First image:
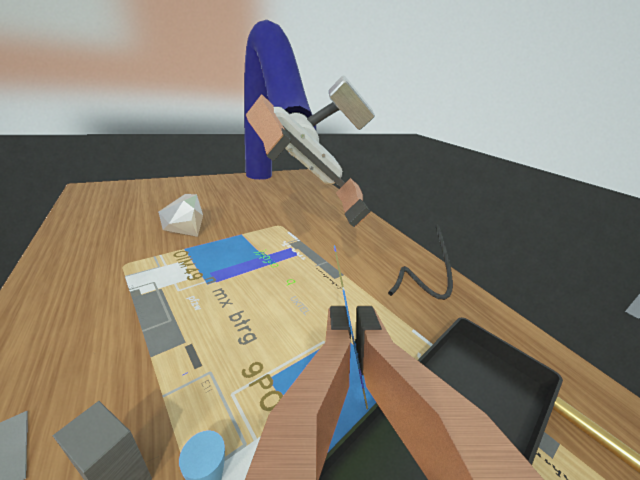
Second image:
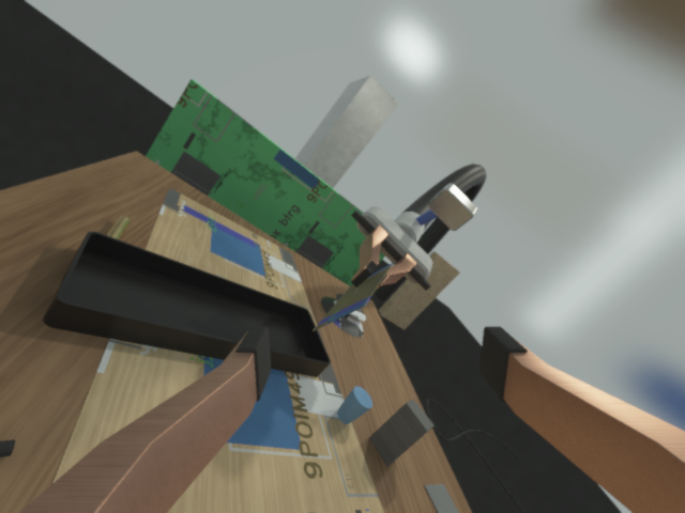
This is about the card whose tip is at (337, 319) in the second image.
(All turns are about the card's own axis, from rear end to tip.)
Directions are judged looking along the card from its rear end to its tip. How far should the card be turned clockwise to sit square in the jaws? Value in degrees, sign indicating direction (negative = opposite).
12

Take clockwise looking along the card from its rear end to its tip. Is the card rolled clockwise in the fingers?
No
